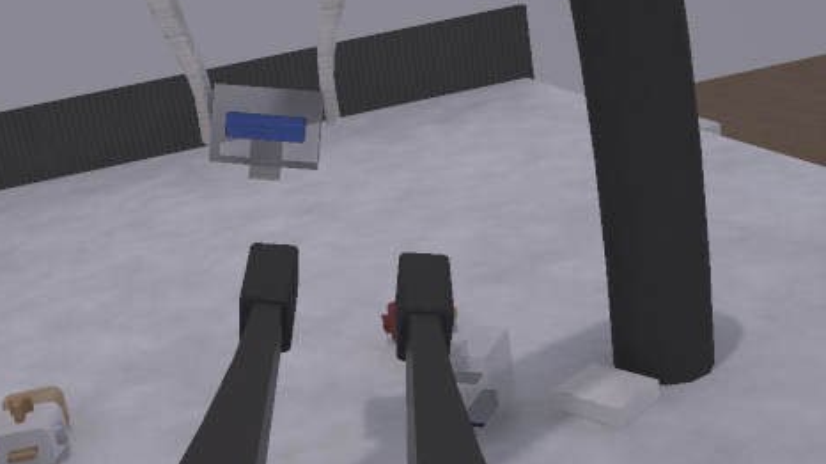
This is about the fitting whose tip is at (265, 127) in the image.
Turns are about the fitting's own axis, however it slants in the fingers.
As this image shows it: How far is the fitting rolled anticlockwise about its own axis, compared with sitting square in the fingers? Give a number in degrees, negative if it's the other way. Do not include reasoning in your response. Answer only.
-14
